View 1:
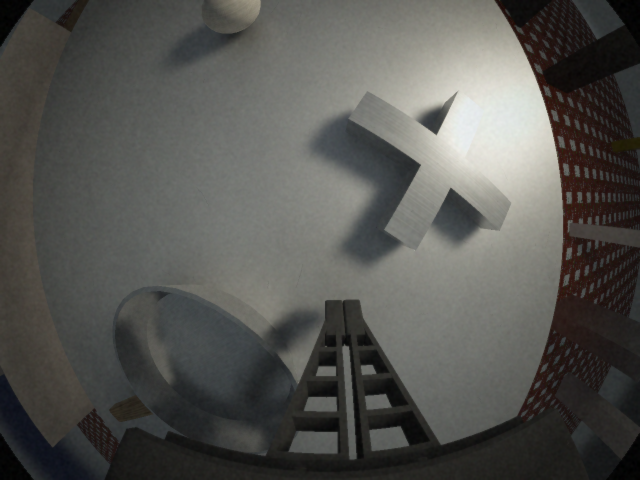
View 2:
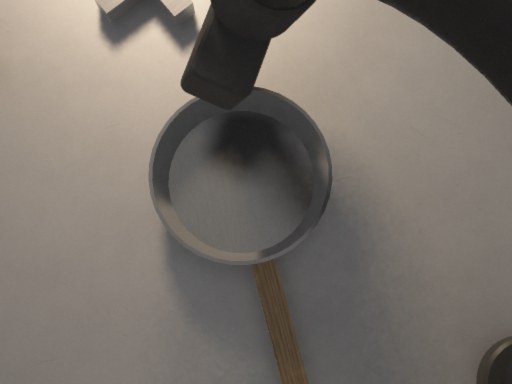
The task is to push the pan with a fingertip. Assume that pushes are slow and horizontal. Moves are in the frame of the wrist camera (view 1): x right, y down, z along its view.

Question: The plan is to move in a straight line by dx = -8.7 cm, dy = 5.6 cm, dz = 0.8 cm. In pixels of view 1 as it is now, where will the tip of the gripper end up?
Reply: (221, 367)

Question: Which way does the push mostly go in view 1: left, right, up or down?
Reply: left

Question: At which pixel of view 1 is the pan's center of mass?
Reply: (200, 375)

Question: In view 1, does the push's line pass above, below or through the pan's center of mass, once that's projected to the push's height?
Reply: Through it

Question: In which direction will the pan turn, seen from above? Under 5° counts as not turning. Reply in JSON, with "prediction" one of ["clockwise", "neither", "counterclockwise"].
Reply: {"prediction": "neither"}
